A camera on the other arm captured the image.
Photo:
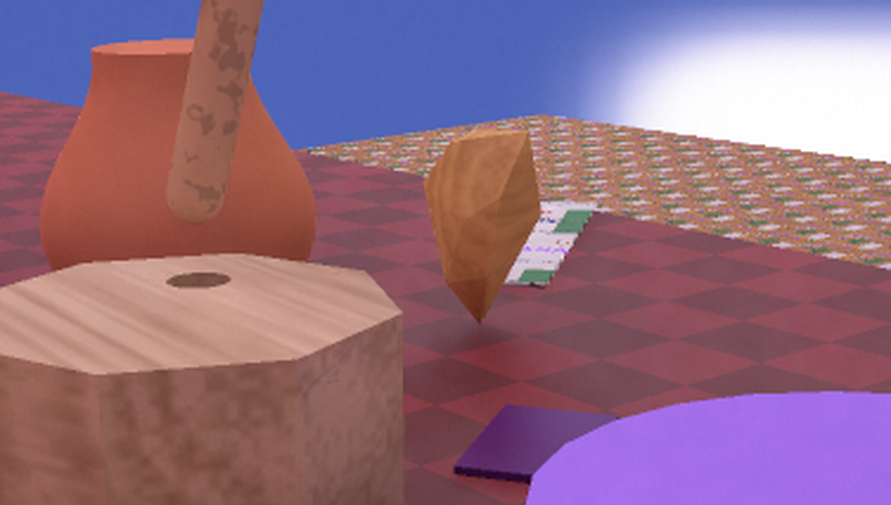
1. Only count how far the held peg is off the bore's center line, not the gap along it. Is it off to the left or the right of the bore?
left
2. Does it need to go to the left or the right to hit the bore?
right
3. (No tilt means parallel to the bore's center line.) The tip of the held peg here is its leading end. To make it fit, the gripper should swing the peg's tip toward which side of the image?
Right
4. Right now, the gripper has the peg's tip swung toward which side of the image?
Left
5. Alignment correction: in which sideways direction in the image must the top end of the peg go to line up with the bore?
Left
